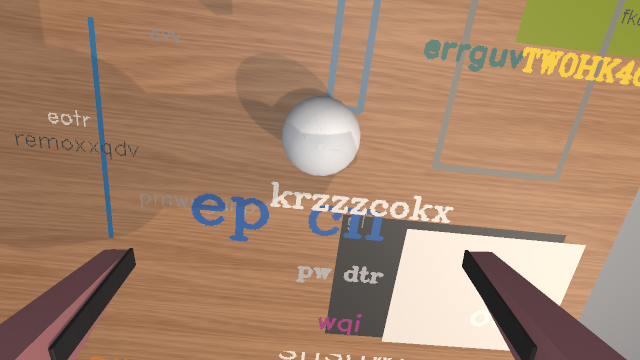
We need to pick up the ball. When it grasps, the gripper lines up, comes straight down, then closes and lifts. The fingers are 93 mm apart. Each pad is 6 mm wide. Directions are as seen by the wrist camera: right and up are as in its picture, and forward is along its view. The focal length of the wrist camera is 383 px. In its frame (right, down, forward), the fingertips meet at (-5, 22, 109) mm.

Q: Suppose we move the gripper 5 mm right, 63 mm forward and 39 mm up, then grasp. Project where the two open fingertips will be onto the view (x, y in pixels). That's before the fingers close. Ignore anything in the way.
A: (214, 139) and (422, 142)

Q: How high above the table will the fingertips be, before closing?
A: 20 mm

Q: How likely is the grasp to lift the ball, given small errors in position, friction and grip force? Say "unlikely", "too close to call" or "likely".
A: likely

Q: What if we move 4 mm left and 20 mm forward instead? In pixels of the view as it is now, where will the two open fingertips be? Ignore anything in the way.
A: (153, 244) and (430, 245)

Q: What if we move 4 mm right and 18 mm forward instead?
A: (175, 245) and (455, 246)

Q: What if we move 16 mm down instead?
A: (134, 314) and (463, 314)

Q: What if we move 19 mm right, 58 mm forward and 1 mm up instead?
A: (244, 226) and (458, 228)

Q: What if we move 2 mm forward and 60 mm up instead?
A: (138, 43) and (460, 50)

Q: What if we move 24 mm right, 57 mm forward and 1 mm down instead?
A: (255, 232) and (468, 234)

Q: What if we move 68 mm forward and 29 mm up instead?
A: (206, 163) and (408, 166)
